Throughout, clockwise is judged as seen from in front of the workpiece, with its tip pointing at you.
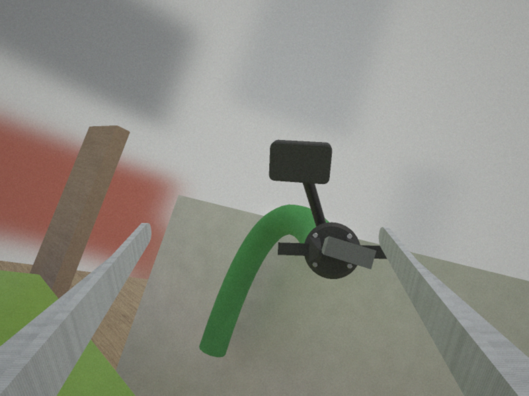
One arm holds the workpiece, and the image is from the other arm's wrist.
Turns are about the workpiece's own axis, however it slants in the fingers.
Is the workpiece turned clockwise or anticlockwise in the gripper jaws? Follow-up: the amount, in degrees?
clockwise, 16 deg
